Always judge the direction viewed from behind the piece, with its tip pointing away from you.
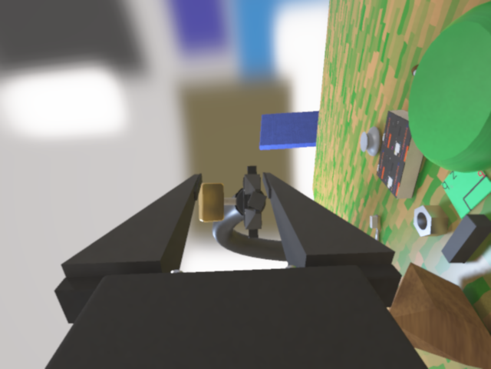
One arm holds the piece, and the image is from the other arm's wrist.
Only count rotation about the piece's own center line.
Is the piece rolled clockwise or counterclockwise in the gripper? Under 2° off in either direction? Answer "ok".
Counterclockwise

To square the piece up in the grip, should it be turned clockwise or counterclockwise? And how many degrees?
23° clockwise
